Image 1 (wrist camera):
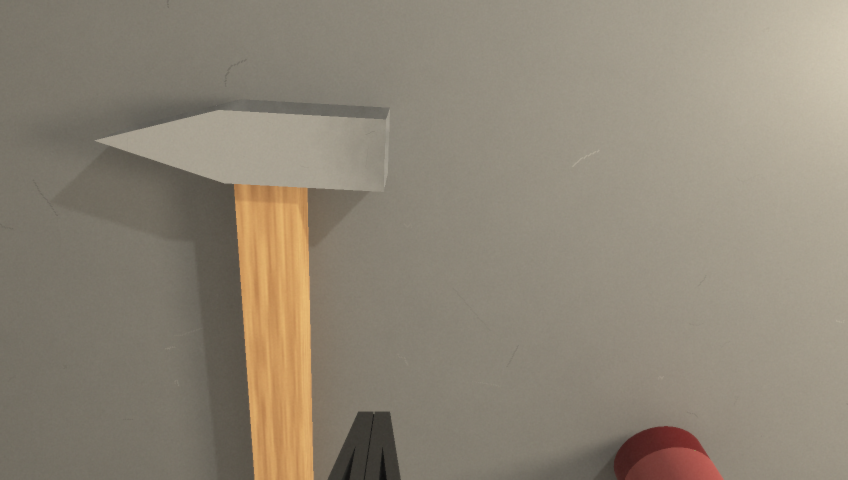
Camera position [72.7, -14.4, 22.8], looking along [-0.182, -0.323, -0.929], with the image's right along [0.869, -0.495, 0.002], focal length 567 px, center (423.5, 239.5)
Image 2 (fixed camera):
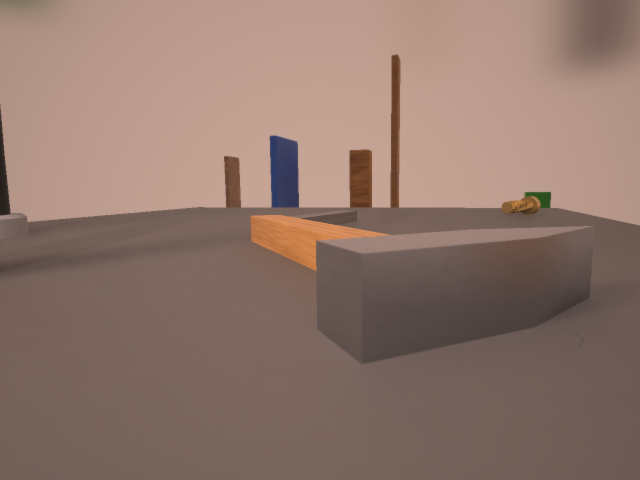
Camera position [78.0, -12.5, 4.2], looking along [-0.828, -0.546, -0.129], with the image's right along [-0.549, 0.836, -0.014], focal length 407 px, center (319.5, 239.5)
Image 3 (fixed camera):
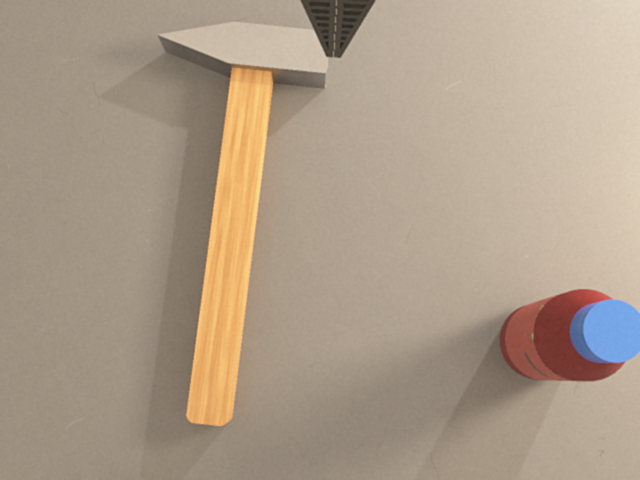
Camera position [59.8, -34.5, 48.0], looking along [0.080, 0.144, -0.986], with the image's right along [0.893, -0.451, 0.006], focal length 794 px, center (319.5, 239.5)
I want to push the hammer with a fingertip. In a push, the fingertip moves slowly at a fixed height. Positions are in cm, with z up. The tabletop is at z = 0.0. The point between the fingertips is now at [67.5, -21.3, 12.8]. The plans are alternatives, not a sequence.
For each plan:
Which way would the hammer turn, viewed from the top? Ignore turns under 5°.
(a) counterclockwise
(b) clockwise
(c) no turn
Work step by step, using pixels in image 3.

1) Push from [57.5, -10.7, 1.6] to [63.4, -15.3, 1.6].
Center of mass: [257, 75]
Path: [108, 40] to [225, 63]
Looking along the push, its line passes 0.3 cm left of the center of mass.
The fingertip meets that side 79° from head-on, so it slides along it, and the force ends up left of the center of mass.
That turns it clockwise.
Answer: b

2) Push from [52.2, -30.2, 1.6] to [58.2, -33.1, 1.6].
Center of mass: [257, 75]
Path: [162, 364] to [279, 363]
Looking along the push, its line passes 17.6 cm right of the center of mass.
Pushing on the right turns it counterclockwise.
Answer: a

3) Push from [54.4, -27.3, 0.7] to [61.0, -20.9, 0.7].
Center of mass: [257, 75]
Path: [179, 304] to [232, 163]
Looking along the push, its line passes 0.3 cm right of the center of mass.
The fingertip meets that side 77° from head-on, so it slides along it, and the force ends up right of the center of mass.
That turns it counterclockwise.
Answer: a

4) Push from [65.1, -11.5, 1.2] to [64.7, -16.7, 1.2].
Center of mass: [257, 75]
Path: [226, 2] to [255, 75]
Looking along the push, its line passes 0.1 cm right of the center of mass.
That leaves almost no lever to turn it.
Answer: c

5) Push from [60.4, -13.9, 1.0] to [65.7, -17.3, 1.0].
Center of mass: [257, 75]
Path: [174, 67] to [275, 78]
Looking along the push, its line passes 0.1 cm left of the center of mass.
That leaves almost no lever to turn it.
Answer: c
